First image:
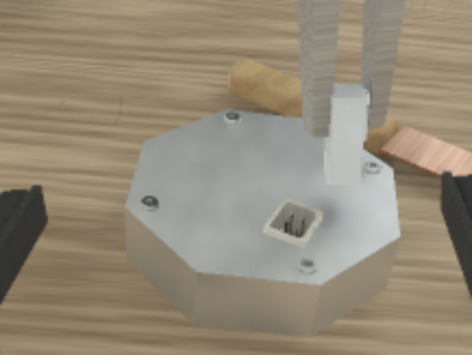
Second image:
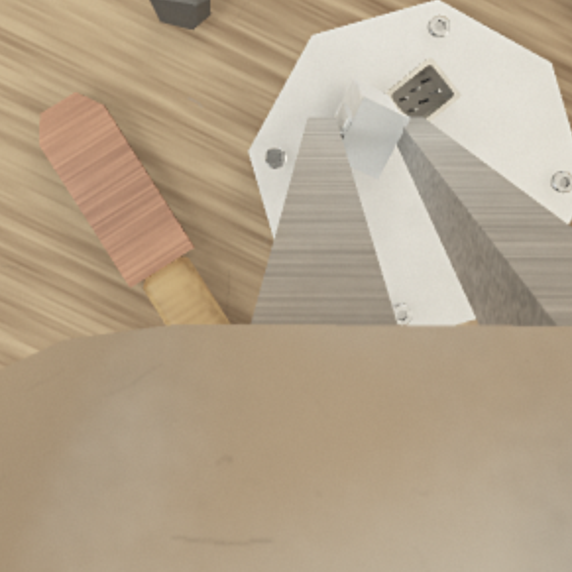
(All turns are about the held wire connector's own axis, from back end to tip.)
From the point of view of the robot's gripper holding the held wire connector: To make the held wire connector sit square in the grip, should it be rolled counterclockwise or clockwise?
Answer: counterclockwise

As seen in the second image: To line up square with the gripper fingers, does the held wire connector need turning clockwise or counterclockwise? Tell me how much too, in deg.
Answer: 25° counterclockwise

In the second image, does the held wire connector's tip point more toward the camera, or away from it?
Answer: away

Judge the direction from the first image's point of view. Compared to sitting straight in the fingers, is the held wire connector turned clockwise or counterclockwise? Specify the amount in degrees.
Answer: 25° clockwise
